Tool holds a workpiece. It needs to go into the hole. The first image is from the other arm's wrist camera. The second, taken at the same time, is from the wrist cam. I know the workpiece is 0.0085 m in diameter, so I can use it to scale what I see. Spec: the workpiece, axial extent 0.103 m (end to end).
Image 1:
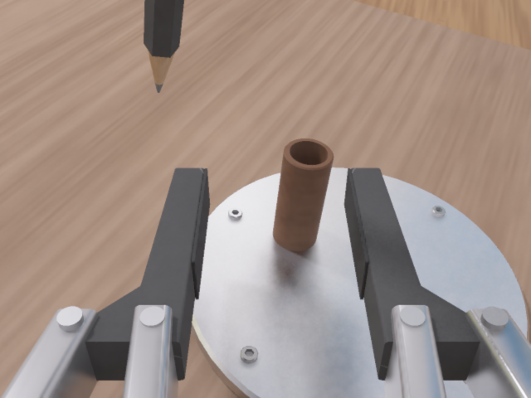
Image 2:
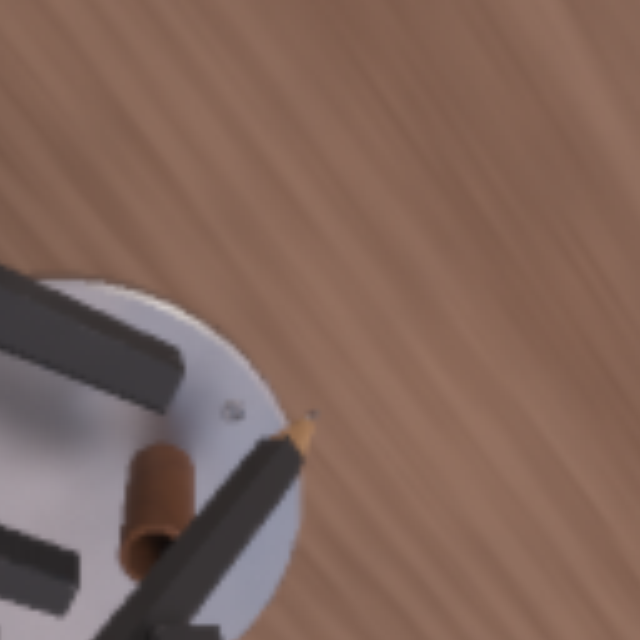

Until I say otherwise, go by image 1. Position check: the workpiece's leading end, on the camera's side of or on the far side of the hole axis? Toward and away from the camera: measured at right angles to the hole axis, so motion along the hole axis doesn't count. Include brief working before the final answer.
Image 1: leading end at [158, 91], hole at [308, 152]
Image 2: leading end at [315, 413], hole at [155, 557]
Let g be the gap along the axis, d the offset away from image 1's camera, and s the offset to the right in image 1
s ≈ -41.3 mm
In image 1 it looks 9.5 mm out along the axis: 0.79 g + 0.6 d + 0.1 s = 9.5
In image 2 it looks 23.8 mm across the axis (right is positive): 0.93 d - 0.36 s = 23.8
Solving: g = 10.0 mm, d = 9.6 mm
=> far side
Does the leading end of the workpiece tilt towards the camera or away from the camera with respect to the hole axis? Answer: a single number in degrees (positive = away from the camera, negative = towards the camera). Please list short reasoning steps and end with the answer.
If it were straight, the workpiece would be seen about 57° from end-on
It's seen about 37° from end-on
Its rear end leans 57 - 37 = 20° towards the camera, so its leading end points away from the camera
=> 20
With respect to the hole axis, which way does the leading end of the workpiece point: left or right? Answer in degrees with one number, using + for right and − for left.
-7
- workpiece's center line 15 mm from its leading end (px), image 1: [160, 54]
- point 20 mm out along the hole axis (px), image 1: [319, 89]
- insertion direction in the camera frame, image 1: [-0.09, 0.73, 0.68]
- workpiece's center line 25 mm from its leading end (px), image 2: [263, 478]
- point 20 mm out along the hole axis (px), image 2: [150, 618]
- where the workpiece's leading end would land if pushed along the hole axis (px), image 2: [311, 386]
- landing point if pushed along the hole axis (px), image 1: [159, 122]
